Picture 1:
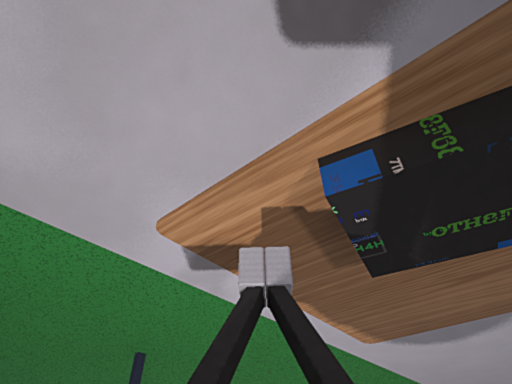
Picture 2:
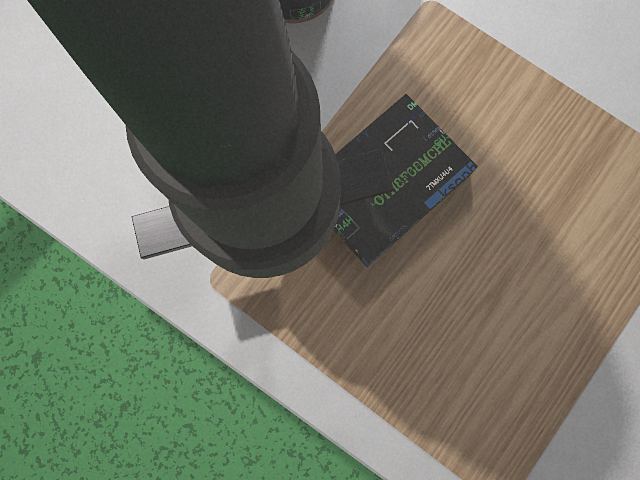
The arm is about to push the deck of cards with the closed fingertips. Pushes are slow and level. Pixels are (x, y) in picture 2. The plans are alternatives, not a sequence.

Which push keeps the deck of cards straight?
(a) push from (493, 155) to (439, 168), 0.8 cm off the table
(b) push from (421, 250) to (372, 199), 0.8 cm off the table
(a)
